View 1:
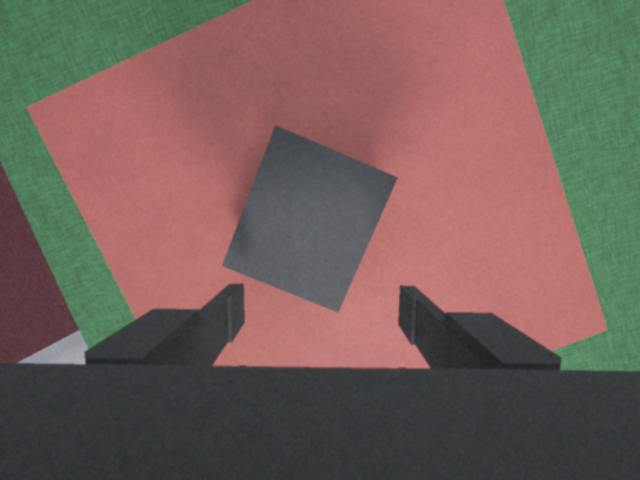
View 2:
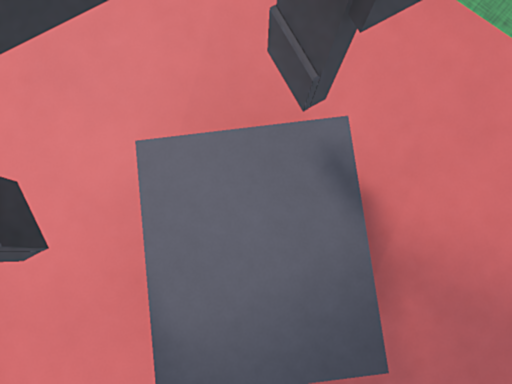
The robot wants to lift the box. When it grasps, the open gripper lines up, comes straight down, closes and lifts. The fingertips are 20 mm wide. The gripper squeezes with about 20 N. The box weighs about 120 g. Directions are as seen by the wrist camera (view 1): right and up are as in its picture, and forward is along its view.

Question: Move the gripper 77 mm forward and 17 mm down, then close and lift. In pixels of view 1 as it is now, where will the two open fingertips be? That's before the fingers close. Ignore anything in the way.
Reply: (270, 304) and (371, 305)

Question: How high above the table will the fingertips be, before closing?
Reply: 34 mm

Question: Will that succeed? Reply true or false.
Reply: false

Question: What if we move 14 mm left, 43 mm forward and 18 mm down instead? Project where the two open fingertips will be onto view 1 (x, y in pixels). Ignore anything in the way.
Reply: (240, 316) and (358, 317)

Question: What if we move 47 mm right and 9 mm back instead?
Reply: (341, 307) and (506, 309)
